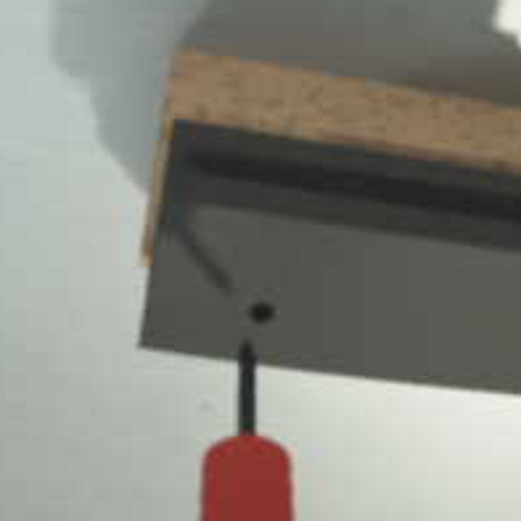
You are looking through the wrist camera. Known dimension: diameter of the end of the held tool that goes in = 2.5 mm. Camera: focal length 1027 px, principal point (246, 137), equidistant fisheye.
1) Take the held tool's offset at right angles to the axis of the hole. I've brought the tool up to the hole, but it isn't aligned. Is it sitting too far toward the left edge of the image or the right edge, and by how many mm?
The left edge, 2 mm

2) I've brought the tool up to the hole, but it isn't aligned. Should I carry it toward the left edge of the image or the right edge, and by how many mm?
The right edge, 2 mm

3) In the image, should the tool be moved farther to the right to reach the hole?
Yes
